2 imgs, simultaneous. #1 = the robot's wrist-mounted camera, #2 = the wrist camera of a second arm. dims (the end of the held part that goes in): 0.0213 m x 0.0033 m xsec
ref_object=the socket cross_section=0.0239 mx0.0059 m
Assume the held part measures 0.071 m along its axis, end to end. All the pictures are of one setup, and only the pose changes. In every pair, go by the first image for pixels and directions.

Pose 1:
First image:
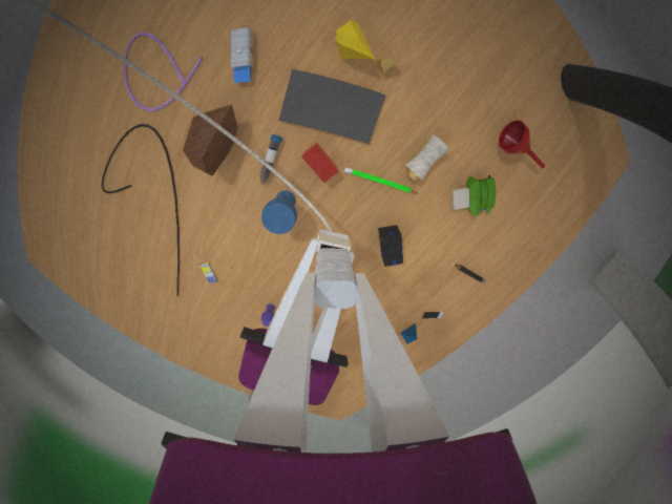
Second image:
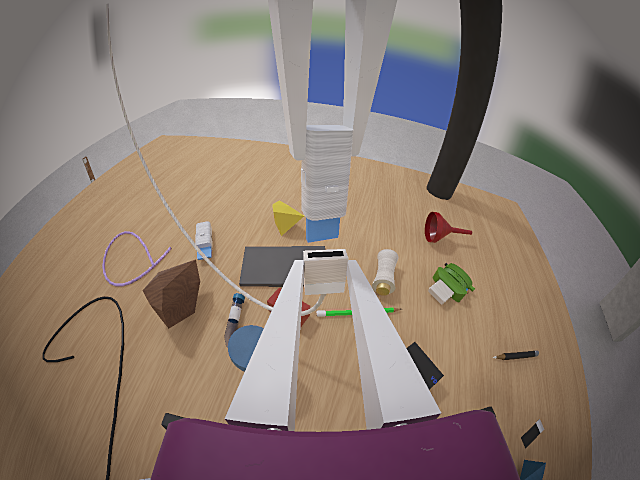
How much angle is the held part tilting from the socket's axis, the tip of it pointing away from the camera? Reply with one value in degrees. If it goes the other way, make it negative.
0
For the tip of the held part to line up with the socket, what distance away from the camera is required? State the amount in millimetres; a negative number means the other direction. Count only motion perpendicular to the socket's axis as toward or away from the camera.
3.7
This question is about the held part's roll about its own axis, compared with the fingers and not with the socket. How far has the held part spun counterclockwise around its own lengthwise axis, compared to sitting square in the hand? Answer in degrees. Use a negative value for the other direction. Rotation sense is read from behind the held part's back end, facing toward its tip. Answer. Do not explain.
0
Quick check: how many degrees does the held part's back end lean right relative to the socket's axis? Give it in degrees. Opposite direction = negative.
0
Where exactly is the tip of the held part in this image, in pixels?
(332, 250)
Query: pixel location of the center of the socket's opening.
(333, 249)
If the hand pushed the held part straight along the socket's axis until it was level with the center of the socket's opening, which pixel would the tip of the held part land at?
(331, 245)

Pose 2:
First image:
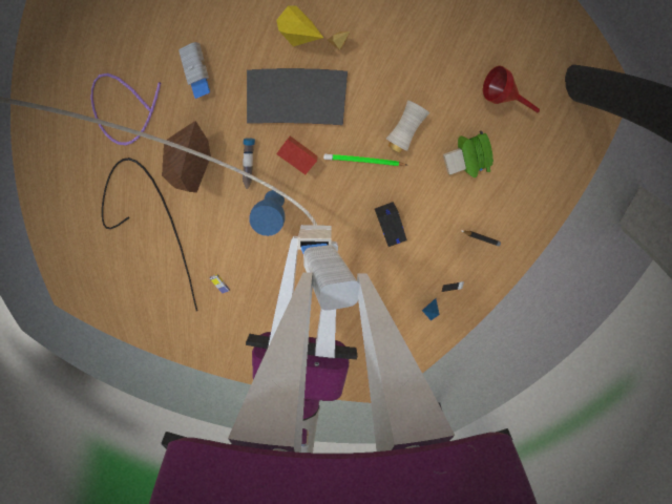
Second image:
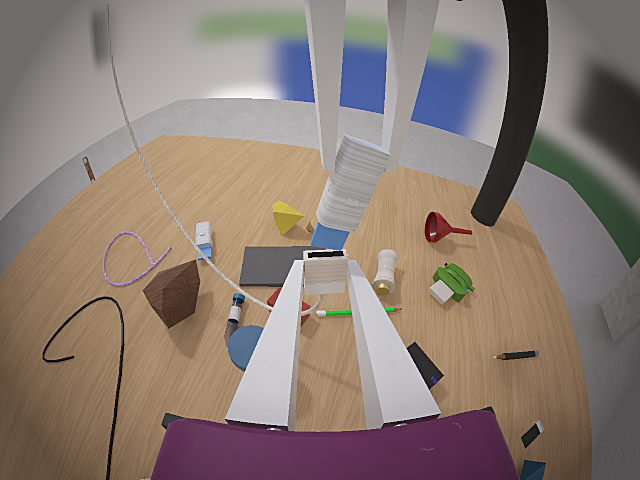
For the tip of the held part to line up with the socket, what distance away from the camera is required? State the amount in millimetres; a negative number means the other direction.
0.6
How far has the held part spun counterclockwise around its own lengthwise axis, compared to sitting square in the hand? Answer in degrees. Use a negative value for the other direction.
1
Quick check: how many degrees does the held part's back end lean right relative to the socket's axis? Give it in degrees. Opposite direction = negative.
16
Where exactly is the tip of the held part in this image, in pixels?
(313, 246)
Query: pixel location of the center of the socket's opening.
(314, 244)
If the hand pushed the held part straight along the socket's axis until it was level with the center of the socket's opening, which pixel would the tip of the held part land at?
(314, 243)

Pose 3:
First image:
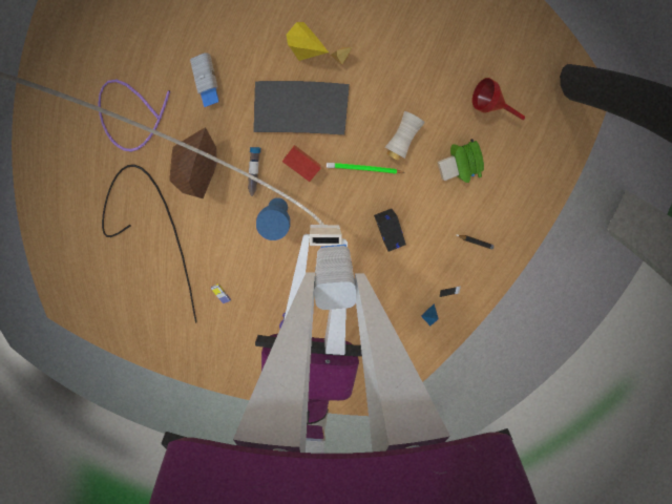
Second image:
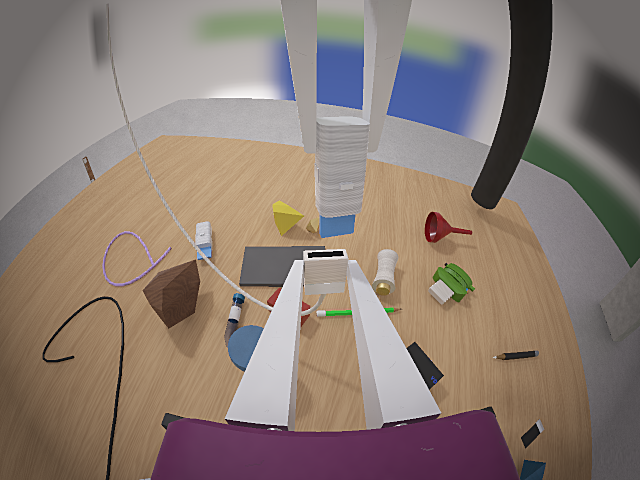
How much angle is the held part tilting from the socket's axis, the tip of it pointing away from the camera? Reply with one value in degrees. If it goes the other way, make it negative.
-4
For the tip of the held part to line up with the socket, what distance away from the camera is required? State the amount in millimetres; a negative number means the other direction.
-1.3
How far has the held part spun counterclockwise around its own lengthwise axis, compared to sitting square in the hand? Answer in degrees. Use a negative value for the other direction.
7
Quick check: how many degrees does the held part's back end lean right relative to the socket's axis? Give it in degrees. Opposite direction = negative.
-3
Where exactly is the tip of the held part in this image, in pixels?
(333, 246)
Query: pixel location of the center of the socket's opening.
(325, 240)
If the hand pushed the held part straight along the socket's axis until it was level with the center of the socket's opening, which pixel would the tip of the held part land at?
(332, 240)
